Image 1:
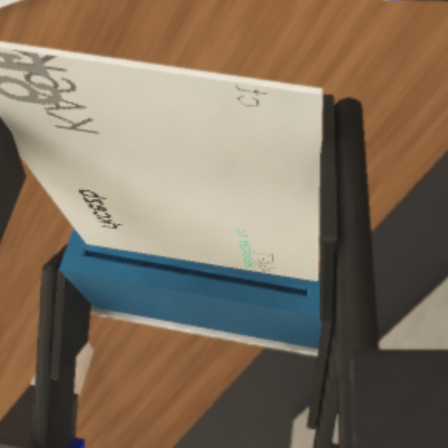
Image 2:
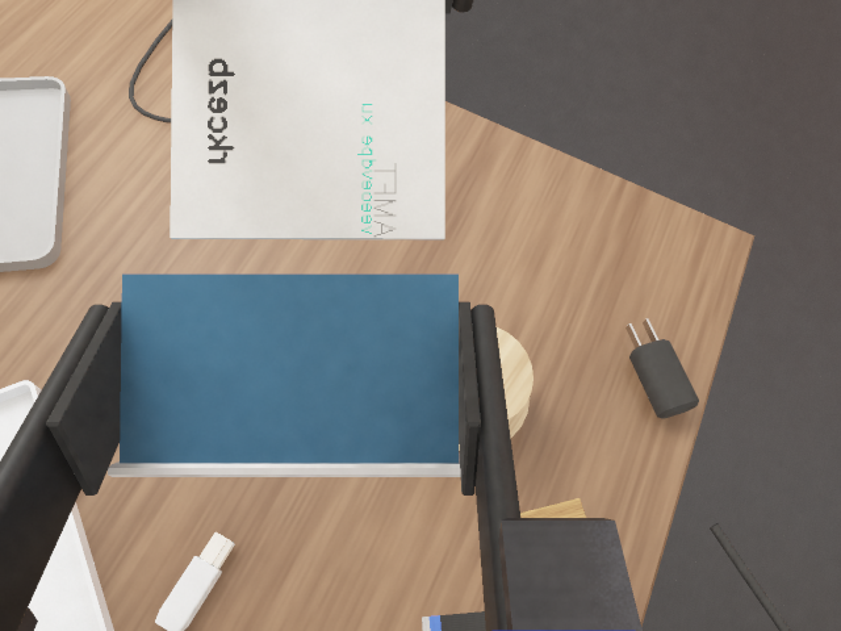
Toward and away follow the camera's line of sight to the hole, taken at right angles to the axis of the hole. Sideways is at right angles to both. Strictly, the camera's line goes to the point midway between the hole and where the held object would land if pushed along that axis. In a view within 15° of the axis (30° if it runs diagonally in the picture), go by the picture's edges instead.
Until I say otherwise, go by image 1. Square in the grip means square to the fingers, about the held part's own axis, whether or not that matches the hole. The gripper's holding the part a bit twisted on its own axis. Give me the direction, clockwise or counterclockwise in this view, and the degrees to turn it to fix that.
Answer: Counterclockwise, 9°

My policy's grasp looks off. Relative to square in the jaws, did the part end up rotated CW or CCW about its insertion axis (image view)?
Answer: CW

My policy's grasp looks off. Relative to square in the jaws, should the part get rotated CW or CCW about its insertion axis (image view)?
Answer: CCW

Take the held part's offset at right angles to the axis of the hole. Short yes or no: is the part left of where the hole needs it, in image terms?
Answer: No

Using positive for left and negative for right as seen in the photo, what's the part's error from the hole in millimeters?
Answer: -2.4 mm

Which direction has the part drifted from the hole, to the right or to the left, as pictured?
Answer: It has drifted to the right.
